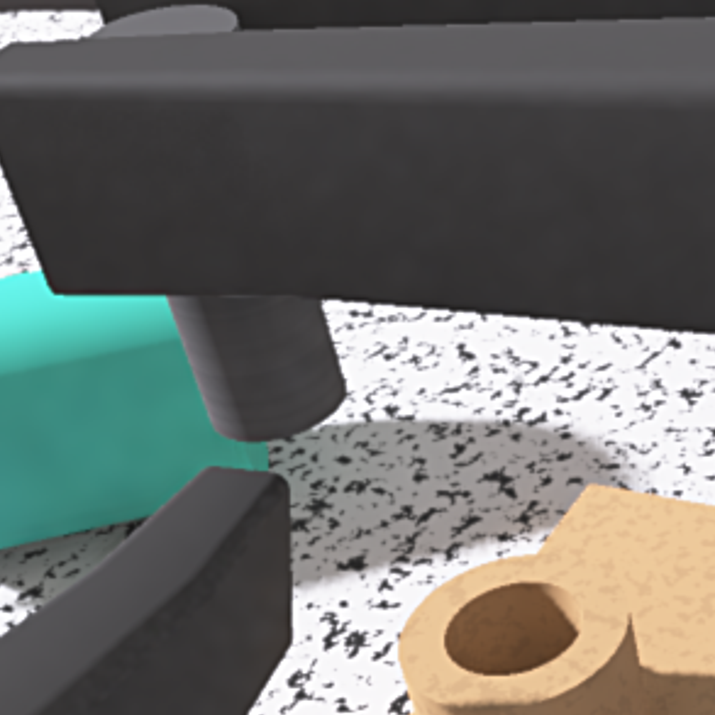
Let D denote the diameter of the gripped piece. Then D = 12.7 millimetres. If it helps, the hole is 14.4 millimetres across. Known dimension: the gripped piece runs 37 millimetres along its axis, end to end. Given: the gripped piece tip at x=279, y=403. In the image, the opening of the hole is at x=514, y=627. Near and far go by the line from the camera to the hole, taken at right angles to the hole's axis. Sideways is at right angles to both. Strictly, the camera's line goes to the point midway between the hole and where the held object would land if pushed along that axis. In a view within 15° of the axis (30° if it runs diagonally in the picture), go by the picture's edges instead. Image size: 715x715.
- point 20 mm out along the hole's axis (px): x=474, y=472
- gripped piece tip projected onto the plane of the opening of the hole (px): x=352, y=626
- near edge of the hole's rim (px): x=529, y=671
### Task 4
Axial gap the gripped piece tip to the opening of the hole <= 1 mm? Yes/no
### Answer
no
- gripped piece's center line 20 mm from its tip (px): x=218, y=216
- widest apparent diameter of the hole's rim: 143 px
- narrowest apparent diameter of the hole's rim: 89 px
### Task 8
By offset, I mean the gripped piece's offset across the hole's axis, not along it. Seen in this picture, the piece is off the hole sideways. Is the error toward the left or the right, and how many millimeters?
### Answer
Toward the left, 15.5 mm
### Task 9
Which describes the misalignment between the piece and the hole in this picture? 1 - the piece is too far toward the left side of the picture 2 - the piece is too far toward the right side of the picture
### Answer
1
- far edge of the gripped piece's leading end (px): x=273, y=370
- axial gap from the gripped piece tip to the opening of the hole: 28.3 mm
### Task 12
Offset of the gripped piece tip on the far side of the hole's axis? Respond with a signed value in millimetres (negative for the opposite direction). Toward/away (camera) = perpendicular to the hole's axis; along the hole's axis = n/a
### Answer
7.9
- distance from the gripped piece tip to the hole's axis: 17.4 mm
